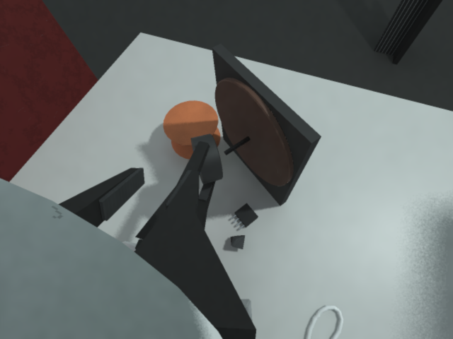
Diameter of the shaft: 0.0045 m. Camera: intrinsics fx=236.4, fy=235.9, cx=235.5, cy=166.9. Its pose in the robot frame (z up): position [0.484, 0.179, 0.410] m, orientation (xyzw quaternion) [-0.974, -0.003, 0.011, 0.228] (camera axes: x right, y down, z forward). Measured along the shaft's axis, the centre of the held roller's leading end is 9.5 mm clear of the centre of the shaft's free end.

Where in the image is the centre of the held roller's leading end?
[216, 156]
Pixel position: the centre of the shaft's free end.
[225, 153]
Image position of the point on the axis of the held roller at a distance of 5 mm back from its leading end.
[211, 157]
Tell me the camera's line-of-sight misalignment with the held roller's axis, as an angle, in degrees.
81.5 degrees
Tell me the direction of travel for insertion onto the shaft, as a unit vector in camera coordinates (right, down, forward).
[0.81, -0.54, 0.25]
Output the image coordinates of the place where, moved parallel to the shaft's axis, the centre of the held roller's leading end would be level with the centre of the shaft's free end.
[224, 151]
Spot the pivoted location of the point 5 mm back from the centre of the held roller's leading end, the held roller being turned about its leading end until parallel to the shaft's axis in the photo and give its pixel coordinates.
[211, 159]
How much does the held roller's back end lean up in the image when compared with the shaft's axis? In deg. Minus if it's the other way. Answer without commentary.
18.2
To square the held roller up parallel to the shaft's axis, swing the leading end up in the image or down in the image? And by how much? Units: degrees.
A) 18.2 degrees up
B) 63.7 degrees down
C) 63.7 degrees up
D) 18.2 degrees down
A
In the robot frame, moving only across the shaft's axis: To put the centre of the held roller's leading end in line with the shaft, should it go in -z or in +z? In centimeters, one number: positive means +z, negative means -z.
-0.27
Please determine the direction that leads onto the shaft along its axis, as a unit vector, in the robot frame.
[0.80, 0.60, 0.00]
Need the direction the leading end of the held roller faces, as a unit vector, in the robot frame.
[0.94, 0.33, -0.10]
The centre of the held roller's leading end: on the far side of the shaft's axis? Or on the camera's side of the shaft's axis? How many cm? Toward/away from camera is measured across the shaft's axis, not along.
Can't tell exactly from this view: probably between 0.50 cm to the camera's side and 1.20 cm to the far side. A closer look or another angle would help.
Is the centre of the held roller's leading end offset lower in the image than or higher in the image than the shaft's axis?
Higher
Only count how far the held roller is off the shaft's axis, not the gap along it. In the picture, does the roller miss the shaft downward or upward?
It misses upward in the picture.
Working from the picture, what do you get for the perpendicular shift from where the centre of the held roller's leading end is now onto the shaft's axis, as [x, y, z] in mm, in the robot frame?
[0.6, -0.8, -2.7]
